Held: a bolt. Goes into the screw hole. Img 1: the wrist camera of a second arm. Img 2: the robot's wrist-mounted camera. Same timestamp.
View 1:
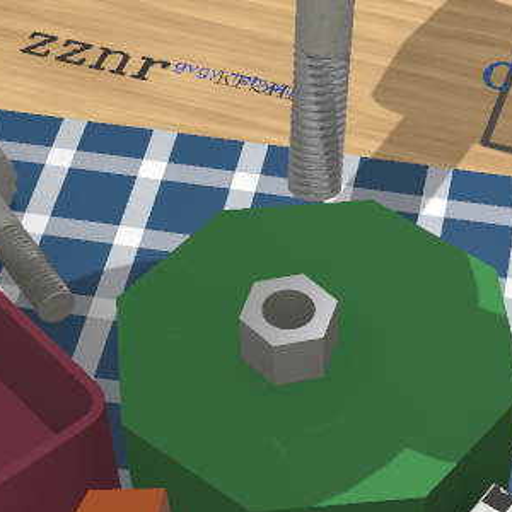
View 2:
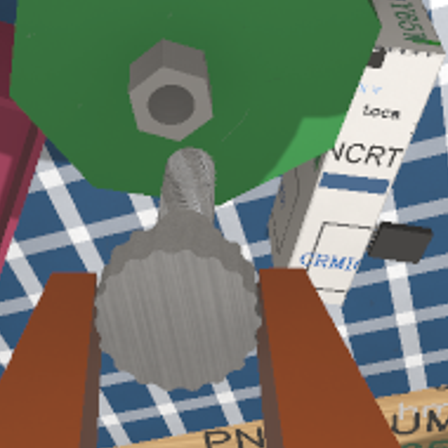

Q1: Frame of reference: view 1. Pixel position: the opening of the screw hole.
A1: (288, 309)
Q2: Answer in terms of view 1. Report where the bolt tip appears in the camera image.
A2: (314, 188)
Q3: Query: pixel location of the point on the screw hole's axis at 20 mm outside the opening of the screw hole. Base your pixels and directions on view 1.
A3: (286, 236)
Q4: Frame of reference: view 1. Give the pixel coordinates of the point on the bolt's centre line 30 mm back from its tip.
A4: (323, 30)
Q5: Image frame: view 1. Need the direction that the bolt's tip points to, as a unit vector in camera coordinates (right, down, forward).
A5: [-0.07, 0.75, 0.66]
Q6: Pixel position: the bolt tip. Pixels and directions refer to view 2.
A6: (190, 170)
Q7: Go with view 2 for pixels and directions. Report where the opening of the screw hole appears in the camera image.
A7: (171, 105)
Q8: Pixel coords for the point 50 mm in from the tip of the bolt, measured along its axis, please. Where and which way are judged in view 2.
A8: (178, 303)
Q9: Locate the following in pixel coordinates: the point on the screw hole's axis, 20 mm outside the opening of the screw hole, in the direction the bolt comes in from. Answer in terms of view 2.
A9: (172, 158)
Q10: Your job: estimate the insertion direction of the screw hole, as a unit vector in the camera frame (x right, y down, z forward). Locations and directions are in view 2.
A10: [0.01, -0.70, 0.72]
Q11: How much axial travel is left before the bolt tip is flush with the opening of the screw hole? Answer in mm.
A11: 30 mm
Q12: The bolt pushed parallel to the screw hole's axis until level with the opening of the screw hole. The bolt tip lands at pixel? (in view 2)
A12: (186, 87)
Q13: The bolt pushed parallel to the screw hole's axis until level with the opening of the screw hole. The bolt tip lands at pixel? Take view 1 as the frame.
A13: (314, 300)
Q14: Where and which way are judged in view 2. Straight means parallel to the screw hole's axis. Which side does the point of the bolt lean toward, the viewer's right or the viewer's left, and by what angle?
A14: The viewer's right, 3°
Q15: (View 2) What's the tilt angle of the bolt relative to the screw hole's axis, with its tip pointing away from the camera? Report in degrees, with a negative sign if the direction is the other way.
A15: 14
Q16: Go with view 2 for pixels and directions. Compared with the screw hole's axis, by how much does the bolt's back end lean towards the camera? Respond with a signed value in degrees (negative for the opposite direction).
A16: 14
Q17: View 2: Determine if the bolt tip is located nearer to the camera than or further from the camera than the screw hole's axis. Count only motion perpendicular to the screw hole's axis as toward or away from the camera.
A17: Nearer
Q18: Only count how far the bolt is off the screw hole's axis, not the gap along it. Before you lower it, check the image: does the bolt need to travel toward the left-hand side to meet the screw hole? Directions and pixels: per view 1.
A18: Yes
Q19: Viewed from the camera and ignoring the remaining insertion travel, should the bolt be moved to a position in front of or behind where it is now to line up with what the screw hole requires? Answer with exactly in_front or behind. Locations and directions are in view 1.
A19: in_front
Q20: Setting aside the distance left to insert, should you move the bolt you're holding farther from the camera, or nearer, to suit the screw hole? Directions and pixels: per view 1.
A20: Nearer
